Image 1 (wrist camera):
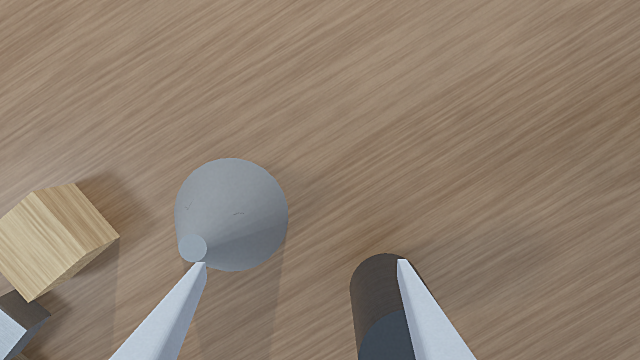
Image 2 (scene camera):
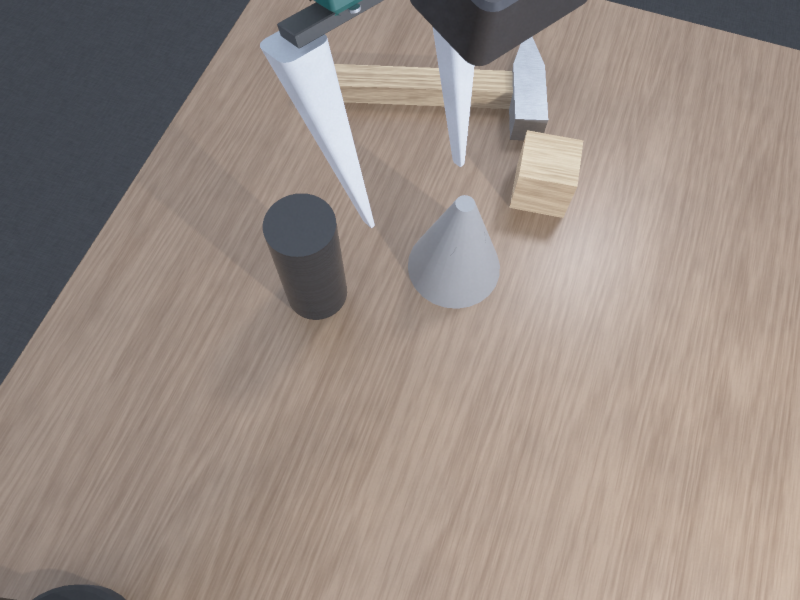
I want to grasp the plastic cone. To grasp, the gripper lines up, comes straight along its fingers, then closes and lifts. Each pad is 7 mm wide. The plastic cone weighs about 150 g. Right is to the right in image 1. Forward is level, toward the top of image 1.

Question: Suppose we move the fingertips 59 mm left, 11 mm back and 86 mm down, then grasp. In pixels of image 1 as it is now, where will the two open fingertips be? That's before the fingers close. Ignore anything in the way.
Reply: (130, 243) and (253, 241)

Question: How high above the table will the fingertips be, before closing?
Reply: 85 mm

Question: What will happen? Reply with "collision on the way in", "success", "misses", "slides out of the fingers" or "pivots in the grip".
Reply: success
